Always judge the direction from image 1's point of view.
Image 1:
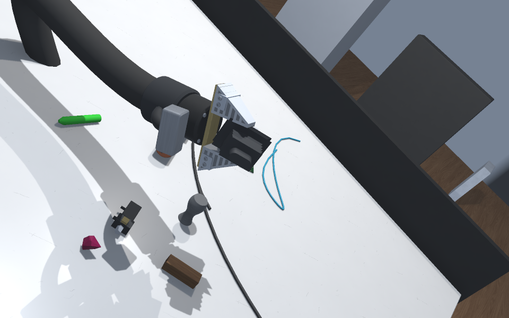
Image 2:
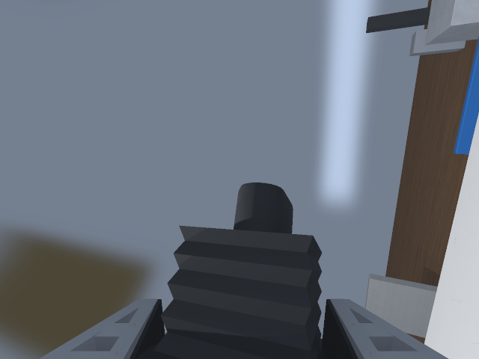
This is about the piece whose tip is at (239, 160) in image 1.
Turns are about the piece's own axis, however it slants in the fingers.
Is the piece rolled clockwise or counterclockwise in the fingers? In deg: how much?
Clockwise, 19 deg
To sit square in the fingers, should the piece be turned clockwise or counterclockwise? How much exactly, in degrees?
Counterclockwise, 19 deg
